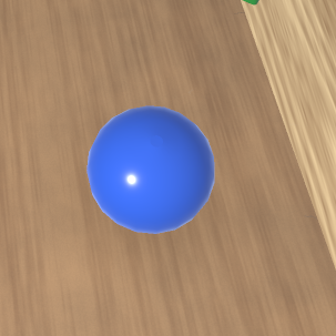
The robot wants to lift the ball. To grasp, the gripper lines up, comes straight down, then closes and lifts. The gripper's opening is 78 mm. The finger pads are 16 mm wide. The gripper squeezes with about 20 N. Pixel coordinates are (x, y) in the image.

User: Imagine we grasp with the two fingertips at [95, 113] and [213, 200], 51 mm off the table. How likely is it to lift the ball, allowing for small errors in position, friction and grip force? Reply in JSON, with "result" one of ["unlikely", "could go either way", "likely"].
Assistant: {"result": "could go either way"}
